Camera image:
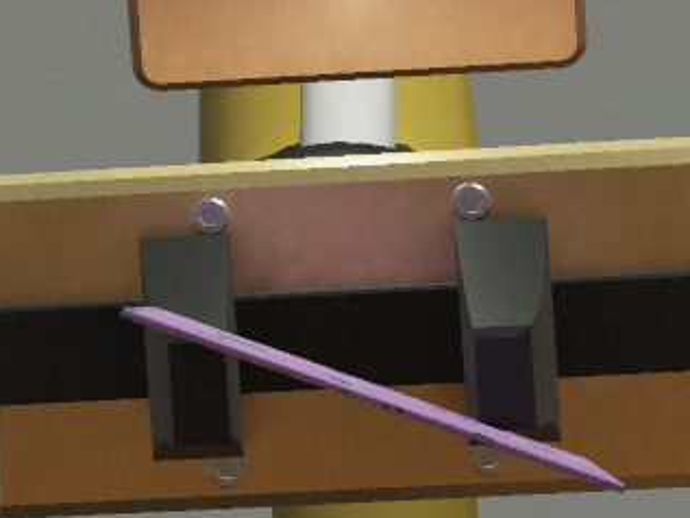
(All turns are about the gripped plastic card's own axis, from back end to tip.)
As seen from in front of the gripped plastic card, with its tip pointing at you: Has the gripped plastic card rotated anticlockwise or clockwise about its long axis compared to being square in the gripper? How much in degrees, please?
clockwise, 22.5 deg

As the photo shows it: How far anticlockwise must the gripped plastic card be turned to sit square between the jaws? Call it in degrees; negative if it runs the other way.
22.5
